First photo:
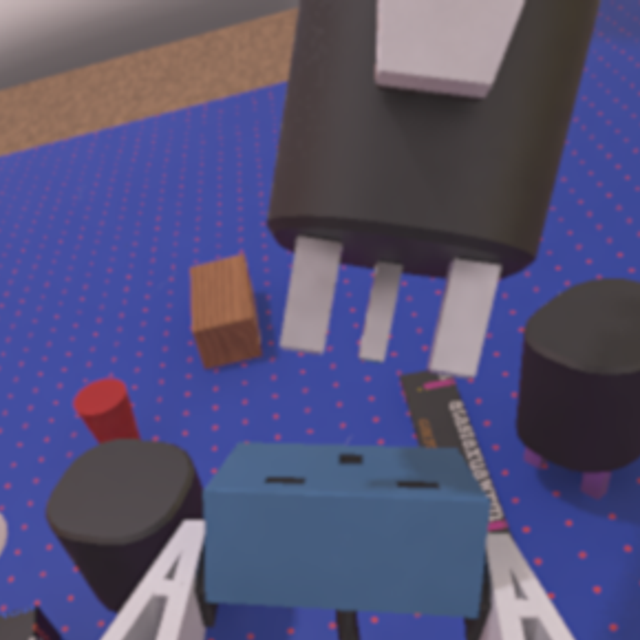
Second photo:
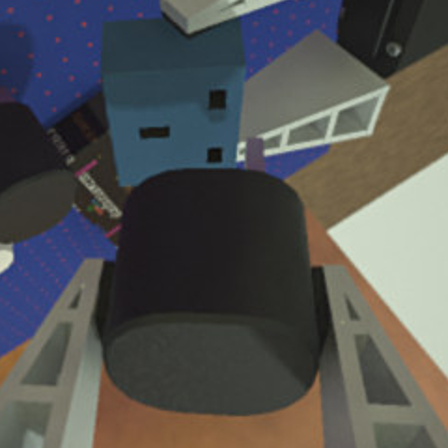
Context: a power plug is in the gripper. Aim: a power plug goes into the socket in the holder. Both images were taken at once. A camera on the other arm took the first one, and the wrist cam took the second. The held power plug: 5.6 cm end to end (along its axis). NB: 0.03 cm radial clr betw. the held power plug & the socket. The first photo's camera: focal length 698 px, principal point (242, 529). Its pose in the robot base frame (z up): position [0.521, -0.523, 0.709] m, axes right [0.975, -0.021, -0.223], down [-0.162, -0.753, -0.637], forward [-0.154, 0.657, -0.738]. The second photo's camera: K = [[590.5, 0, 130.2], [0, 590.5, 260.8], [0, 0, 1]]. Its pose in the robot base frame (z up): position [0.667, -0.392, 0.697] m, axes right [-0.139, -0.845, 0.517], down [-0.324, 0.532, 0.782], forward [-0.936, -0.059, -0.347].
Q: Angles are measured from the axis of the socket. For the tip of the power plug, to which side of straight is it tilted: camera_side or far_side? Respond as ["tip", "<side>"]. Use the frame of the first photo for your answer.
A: ["tip", "camera_side"]

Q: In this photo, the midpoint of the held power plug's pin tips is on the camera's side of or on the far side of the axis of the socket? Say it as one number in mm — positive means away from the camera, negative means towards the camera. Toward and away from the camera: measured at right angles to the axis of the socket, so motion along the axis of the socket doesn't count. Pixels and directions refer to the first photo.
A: -7

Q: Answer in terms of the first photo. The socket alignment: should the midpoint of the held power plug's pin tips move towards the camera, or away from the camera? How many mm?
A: 7 mm away

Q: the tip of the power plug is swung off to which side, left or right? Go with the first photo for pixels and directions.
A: left

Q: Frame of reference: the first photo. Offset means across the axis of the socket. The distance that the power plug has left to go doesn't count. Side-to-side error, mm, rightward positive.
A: 3 mm

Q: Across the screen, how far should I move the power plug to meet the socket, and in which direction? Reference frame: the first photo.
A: 3 mm to the left
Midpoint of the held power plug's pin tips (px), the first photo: (371, 362)
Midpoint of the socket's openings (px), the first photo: (350, 468)
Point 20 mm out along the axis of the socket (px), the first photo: (356, 355)
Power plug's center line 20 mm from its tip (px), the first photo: (398, 230)
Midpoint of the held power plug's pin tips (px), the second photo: (212, 179)
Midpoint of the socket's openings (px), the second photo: (181, 131)
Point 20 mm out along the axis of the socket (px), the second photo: (184, 188)
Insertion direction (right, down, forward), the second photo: [0.01, -0.86, 0.51]
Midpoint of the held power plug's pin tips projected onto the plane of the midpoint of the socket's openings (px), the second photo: (208, 123)
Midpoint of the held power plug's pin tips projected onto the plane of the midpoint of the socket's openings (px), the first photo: (365, 479)
